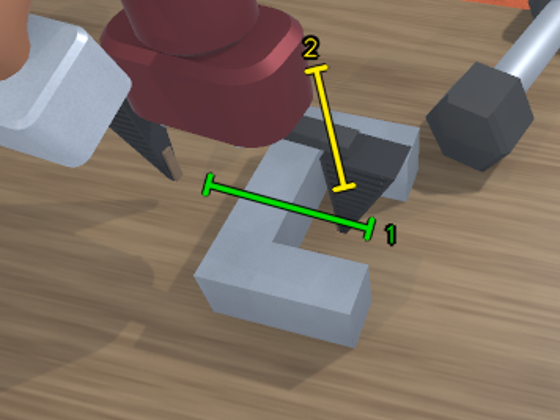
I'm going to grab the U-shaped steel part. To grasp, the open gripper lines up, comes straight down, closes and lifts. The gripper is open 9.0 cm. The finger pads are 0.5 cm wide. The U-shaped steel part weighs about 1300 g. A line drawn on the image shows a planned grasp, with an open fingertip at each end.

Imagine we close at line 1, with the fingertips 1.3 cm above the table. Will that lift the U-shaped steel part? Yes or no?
Yes
